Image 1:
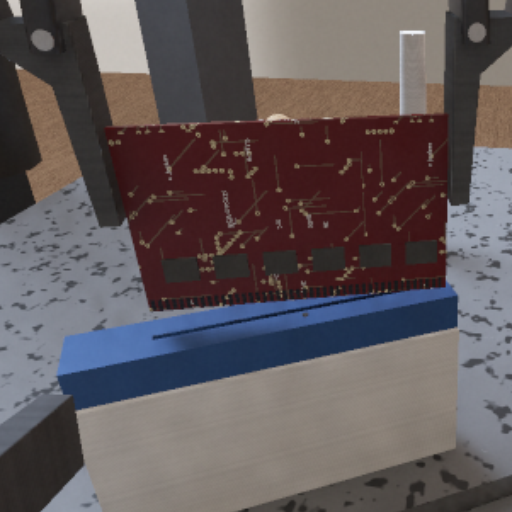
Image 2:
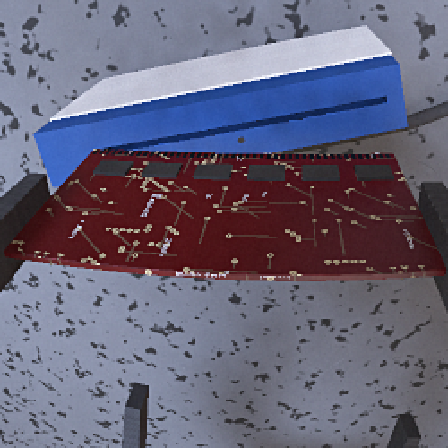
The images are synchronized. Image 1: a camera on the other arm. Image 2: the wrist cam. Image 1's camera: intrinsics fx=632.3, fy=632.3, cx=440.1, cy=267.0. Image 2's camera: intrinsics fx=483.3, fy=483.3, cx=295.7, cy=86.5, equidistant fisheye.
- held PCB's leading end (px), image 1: [303, 298]
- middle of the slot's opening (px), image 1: [303, 308]
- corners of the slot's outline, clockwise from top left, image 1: [159, 334], [426, 283], [428, 286], [159, 338]
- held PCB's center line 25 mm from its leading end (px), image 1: [295, 224]
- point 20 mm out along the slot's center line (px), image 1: [296, 254]
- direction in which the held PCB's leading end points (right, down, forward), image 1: [-0.01, 0.88, 0.48]
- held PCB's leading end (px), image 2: [239, 155]
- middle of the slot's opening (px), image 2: [238, 127]
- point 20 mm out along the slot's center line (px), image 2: [230, 154]
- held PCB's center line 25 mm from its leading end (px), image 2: [228, 197]
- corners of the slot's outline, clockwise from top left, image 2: [108, 147], [380, 97], [380, 104], [110, 153]
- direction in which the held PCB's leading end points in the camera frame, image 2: [-0.01, -0.28, 0.96]
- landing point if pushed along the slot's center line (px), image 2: [241, 145]
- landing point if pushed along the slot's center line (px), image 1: [305, 318]
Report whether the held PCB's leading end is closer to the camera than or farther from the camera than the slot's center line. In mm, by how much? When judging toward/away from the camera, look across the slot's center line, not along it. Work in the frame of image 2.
5.3 mm farther
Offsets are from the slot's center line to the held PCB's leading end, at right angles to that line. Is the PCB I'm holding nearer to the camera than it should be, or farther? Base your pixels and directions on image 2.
It's farther than it should be.
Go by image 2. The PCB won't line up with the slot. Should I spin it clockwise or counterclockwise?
Spin it 12° counterclockwise.
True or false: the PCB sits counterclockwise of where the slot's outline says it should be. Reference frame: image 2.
False.
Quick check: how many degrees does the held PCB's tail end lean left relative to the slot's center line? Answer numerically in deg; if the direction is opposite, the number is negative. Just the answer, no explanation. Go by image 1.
0
